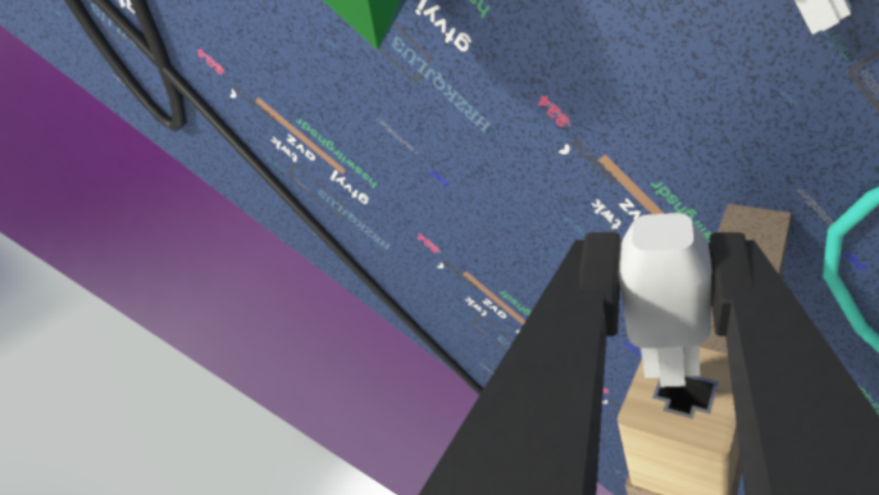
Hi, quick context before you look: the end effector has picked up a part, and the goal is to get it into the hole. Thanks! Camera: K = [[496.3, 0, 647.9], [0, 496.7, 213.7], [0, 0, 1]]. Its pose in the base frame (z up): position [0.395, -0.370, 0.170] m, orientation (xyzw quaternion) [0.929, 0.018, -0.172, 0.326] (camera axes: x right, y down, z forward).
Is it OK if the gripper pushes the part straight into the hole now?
Not yet. Turn the part 19.3 deg clockwise, as seen from its tail end. Shift the part 0.3 cm right. Then guide it straight in.

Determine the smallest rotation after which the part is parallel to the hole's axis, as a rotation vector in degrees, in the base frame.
[0, 0, 0]

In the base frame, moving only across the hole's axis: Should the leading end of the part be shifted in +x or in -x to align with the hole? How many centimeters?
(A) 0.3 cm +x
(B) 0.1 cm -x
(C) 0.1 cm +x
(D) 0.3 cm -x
A

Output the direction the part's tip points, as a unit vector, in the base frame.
[-0.01, -1.00, 0.00]

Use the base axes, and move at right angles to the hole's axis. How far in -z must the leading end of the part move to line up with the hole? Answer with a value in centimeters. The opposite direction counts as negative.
+0.1
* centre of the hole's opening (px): [685, 389]
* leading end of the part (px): [671, 364]
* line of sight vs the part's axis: 35.1 deg
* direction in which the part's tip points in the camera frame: [0.07, 0.79, 0.62]
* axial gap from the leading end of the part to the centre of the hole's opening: 1.0 cm
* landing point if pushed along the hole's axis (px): [673, 390]
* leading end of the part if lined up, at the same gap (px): [684, 363]
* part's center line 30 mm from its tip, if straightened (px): [663, 263]
